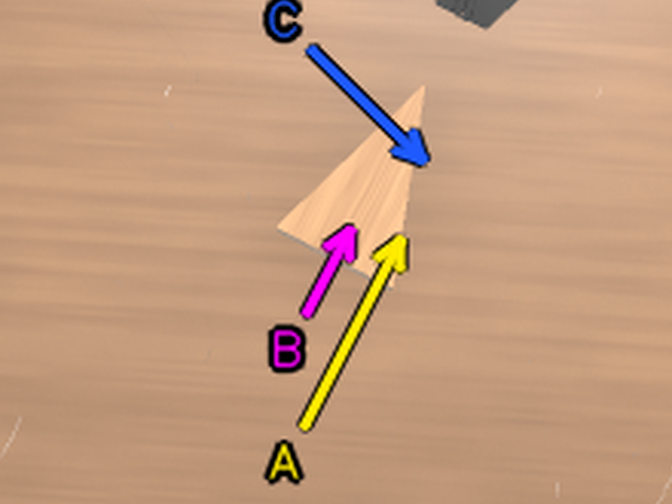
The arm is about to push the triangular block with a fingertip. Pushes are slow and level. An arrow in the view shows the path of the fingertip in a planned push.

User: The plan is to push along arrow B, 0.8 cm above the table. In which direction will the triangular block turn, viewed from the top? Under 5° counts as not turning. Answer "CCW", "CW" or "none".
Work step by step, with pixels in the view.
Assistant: The push goes from (306, 313) to (350, 230).
In the view, it goes mostly up.
The center of mass is at (364, 201).
The push's line passes through the center of mass.
Pushing up, through the center of mass, slides it with almost no turn.
Answer: none
